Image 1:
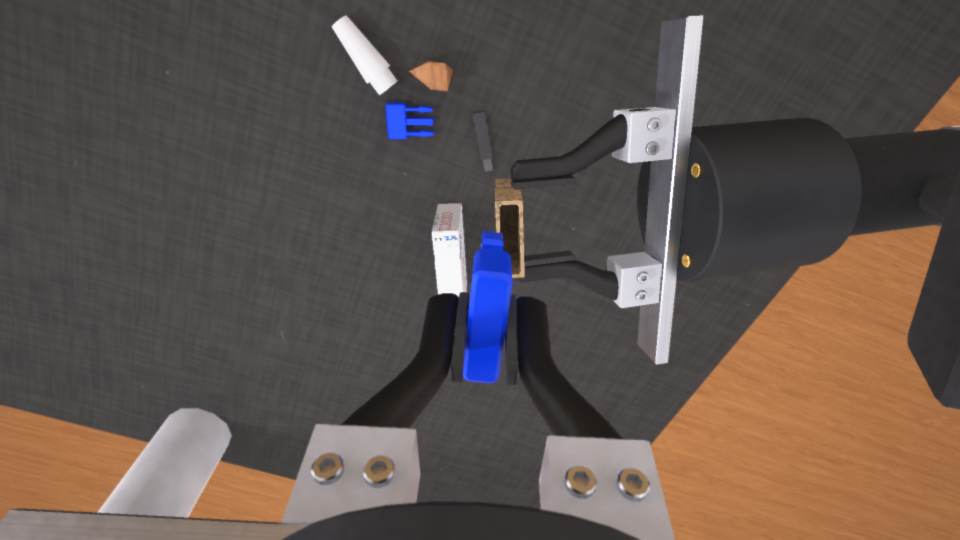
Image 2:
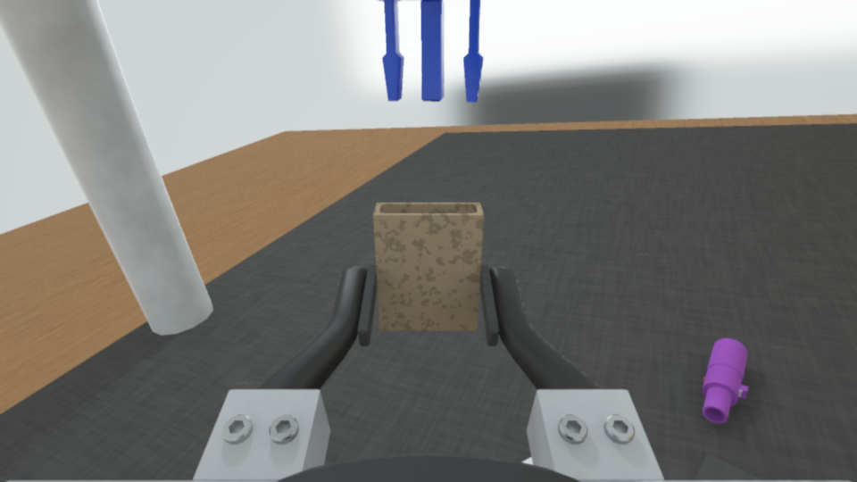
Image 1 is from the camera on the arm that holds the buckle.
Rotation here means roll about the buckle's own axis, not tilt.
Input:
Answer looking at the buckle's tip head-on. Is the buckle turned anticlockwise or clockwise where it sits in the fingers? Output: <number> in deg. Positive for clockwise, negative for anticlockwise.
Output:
-3.9
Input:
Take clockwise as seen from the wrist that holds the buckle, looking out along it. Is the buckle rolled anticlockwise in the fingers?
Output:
No
